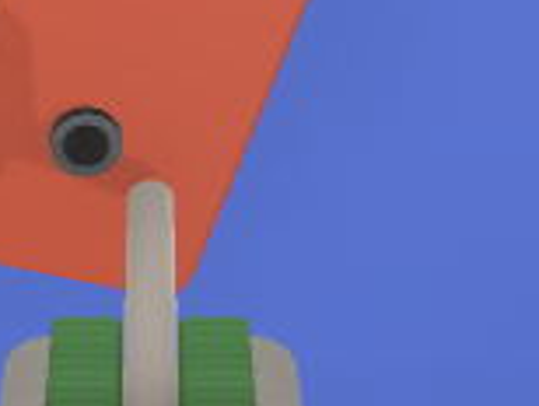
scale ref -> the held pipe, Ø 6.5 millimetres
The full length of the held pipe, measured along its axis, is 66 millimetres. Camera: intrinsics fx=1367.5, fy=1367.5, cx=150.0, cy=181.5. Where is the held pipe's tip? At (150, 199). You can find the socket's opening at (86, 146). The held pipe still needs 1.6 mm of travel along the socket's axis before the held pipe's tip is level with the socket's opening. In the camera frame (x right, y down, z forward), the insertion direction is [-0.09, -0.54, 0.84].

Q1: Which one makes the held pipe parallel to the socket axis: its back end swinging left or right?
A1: right

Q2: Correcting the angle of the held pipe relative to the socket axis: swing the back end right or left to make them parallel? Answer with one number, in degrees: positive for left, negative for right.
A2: -5

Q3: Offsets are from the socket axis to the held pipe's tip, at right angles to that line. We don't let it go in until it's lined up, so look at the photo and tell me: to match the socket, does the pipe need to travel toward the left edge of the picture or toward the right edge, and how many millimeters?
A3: Toward the left edge, 8 mm

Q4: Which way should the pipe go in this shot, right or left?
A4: It should go left.

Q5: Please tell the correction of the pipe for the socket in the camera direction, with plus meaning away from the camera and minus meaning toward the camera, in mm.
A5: -9 mm
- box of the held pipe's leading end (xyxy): [127, 180, 173, 218]
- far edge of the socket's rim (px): (89, 166)
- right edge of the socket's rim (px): (110, 142)
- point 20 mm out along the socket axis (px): (94, 227)
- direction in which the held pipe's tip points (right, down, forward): [0.00, -0.54, 0.84]
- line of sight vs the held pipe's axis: 33°
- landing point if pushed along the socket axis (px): (149, 193)
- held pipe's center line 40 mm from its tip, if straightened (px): (181, 387)
